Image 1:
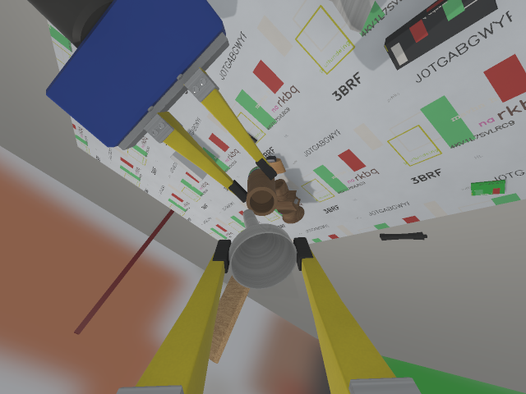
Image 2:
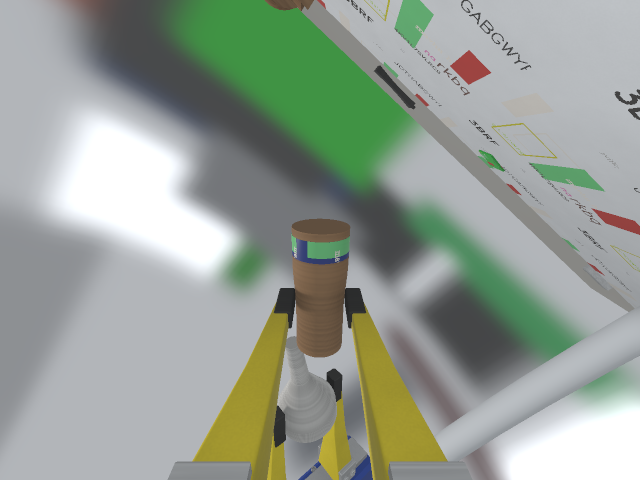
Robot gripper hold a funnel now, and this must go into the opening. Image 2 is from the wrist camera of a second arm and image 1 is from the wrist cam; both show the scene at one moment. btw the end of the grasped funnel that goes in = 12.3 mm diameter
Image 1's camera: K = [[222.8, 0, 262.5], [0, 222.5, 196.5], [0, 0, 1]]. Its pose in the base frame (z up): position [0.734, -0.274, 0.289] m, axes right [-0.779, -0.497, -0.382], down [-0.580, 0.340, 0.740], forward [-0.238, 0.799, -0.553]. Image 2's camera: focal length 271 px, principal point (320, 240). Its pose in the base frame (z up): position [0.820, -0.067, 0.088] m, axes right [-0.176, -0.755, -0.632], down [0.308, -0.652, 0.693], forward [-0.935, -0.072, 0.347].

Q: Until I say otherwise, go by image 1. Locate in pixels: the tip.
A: (248, 214)
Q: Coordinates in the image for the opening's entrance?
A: (261, 202)
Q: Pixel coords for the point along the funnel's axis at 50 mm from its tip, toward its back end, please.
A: (259, 246)
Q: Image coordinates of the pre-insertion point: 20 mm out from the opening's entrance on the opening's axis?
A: (262, 211)
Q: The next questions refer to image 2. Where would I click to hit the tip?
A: (292, 342)
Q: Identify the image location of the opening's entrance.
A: (319, 341)
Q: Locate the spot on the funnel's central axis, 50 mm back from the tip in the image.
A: (304, 395)
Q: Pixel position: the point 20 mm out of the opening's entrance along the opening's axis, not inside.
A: (318, 368)
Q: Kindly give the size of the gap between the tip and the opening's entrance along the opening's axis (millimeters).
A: 1 mm
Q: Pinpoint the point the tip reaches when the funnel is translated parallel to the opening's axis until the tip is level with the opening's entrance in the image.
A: (292, 340)
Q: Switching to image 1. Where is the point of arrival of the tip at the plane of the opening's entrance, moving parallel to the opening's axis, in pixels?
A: (248, 213)
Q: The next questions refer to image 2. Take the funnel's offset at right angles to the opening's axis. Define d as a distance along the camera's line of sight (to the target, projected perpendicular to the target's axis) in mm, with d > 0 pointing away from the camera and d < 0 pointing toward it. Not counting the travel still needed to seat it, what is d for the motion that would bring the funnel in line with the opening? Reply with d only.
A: -1
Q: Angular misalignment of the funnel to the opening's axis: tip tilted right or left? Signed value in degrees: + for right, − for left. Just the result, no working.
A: -8.3
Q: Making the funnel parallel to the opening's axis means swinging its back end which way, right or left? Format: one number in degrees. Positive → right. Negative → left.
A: -8.3
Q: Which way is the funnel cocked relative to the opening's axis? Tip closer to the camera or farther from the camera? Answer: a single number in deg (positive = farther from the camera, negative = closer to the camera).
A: -7.1
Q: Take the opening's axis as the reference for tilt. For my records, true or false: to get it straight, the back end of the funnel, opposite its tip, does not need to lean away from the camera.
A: True
